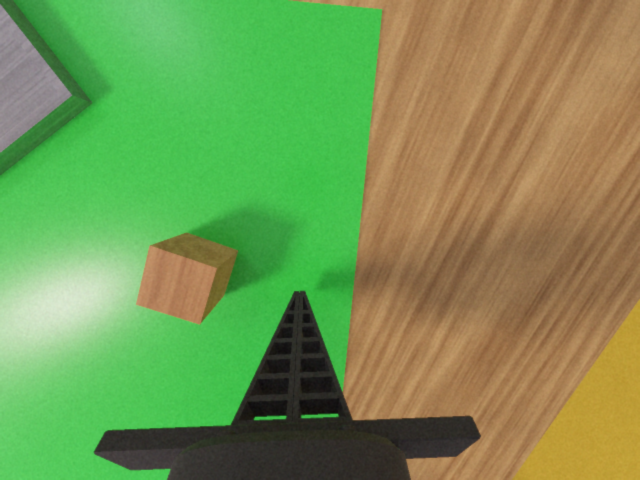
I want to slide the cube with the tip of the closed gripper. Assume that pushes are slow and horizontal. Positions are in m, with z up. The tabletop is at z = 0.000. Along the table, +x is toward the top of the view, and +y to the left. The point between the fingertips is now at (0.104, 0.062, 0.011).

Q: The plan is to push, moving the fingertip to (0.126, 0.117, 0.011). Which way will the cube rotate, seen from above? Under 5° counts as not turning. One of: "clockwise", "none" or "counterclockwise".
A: counterclockwise
